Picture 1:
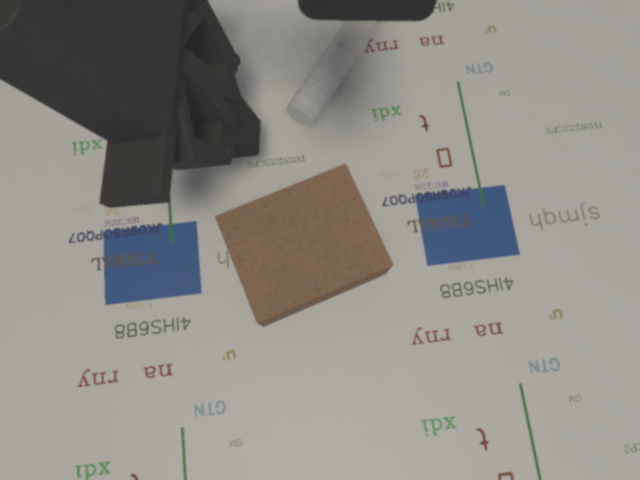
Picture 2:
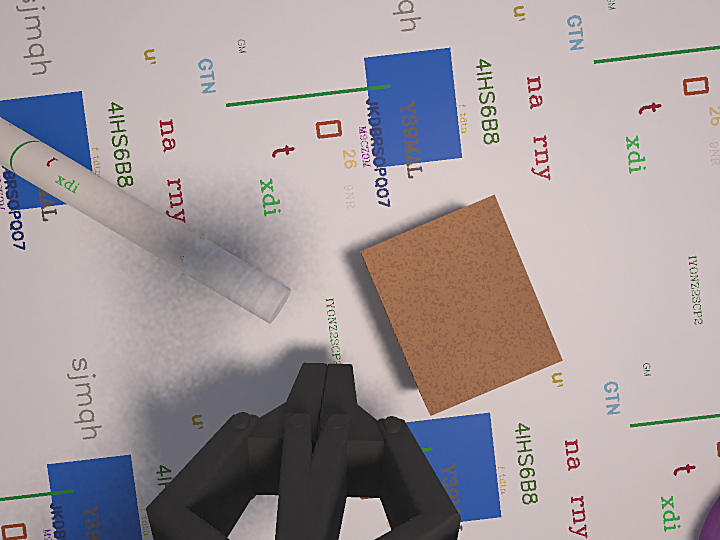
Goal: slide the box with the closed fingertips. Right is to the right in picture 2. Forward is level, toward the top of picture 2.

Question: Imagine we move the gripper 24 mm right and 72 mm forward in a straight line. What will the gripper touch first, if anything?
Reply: The box
